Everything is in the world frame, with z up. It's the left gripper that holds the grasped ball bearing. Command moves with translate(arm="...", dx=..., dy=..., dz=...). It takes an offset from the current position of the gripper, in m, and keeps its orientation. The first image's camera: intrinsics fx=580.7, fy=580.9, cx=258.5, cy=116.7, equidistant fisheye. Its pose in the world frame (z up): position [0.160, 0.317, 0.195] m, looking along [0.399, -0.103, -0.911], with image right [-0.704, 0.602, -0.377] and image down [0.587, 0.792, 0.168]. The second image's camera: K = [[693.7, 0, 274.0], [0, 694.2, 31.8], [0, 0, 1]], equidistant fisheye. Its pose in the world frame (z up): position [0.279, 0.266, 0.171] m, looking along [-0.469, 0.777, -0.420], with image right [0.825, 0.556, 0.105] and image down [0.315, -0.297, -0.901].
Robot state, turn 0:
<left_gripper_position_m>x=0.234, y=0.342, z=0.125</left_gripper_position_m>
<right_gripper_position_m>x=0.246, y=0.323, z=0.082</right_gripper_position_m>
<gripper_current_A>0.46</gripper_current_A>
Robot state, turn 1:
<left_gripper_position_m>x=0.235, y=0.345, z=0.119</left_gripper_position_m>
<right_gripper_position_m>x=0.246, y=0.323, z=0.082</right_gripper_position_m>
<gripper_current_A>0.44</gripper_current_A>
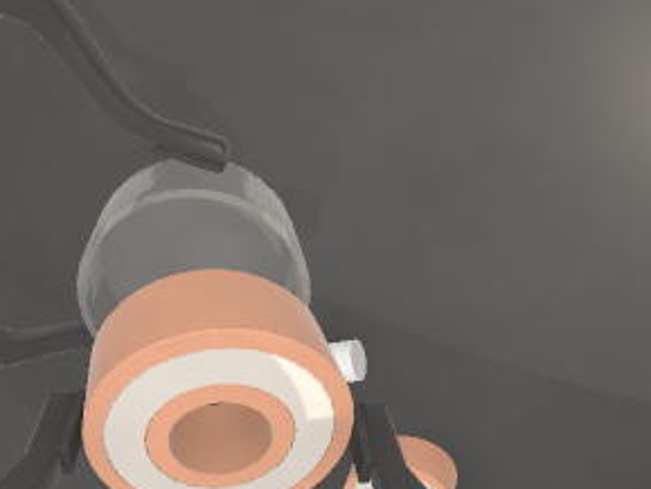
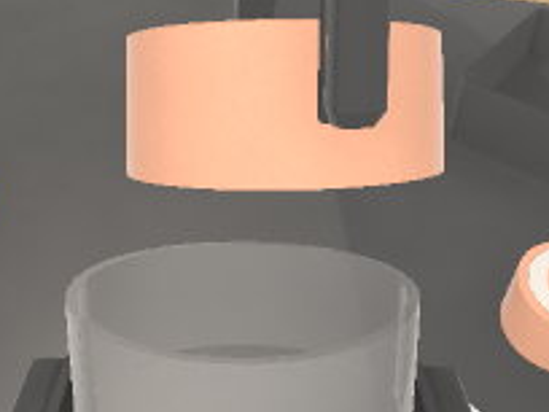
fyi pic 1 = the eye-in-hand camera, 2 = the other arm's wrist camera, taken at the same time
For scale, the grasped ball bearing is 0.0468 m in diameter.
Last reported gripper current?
0.44 A

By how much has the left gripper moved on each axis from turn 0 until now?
x=0.001, y=0.003, z=-0.006

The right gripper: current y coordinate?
0.323 m
